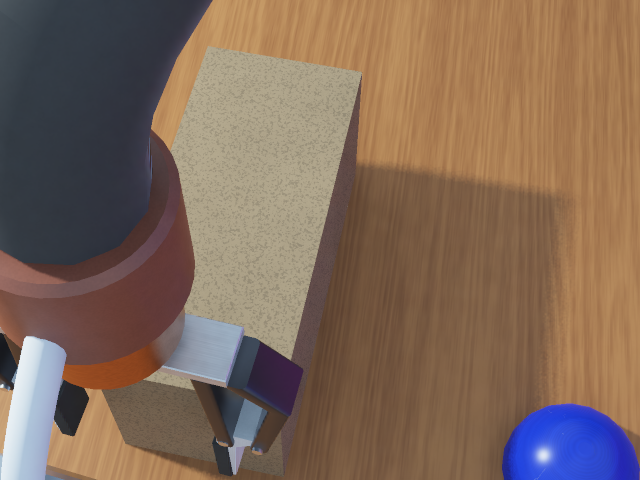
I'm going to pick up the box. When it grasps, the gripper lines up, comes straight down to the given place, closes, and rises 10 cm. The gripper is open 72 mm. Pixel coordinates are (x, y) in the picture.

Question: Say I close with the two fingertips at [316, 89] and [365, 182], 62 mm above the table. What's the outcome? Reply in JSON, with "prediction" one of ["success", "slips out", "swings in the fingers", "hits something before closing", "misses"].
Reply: {"prediction": "slips out"}
